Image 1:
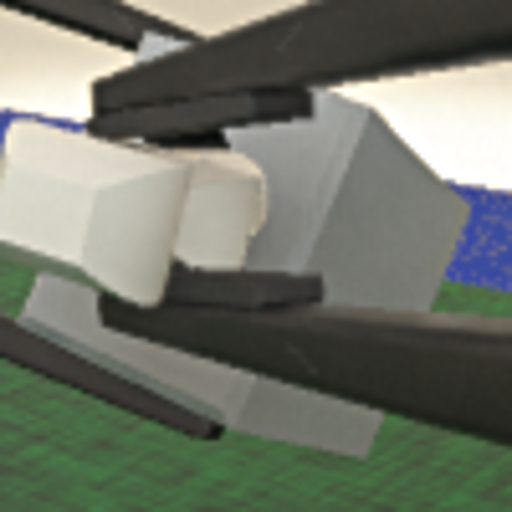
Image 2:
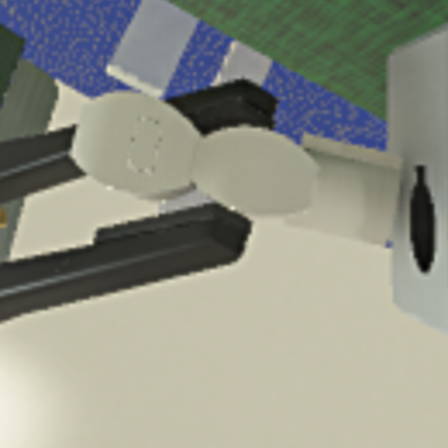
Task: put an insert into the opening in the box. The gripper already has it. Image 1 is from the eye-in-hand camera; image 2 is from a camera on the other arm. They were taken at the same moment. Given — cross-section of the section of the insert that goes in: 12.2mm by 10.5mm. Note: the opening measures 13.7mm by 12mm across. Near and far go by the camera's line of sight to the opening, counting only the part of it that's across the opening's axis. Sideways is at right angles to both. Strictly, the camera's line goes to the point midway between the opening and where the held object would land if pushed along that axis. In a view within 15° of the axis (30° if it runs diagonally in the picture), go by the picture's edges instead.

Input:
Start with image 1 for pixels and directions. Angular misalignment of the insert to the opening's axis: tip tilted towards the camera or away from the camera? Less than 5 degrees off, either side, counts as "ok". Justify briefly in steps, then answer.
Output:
Tip at (224, 198)
30 mm back along its center line: (109, 208)
If it were straight, that would be at (96, 120)
The difference has a component of 50.8 px towards the camera
At about 9.46 px/mm, that's 50.8 / 9.46 = 5.4 mm
Its tail end leans asin(5.4 / 30) = 10° that way, so its tip points away from the camera
=> Away
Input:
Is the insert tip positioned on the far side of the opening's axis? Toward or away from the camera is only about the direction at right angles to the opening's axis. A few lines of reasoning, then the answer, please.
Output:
Image 1: tip at (224, 198), opening at (181, 162)
Image 2: tip at (392, 207), opening at (422, 226)
Let g be the gap along the axis, d the offset away from image 1's camera, and s the offset downward in image 1
s ≈ 0.9 mm
In image 1 it looks -6.1 mm out along the axis: 0.49 g + 0.87 d - 0.01 s = -6.1
In image 2 it looks 3.9 mm out along the axis: 0.96 g - 0.27 d - 0.06 s = 3.9
Solving: g = 1.9 mm, d = -8.0 mm
=> No
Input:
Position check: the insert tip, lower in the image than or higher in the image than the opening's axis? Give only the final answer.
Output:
Lower
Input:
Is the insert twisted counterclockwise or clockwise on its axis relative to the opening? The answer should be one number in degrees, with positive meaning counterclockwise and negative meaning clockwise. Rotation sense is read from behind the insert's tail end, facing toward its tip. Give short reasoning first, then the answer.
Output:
Across its tip, its midline runs from (212, 249) to (237, 147)
Matched to the opening, that would run from (208, 248) to (241, 148)
So it's rolled about 5° counterclockwise
=> +5
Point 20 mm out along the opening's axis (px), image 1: (99, 111)
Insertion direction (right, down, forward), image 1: [0.46, 0.30, 0.84]
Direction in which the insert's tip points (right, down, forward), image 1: [0.42, 0.04, 0.90]
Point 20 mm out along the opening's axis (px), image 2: (264, 231)
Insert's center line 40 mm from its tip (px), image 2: (102, 139)
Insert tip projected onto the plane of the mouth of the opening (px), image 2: (405, 207)
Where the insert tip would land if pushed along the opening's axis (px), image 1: (231, 202)
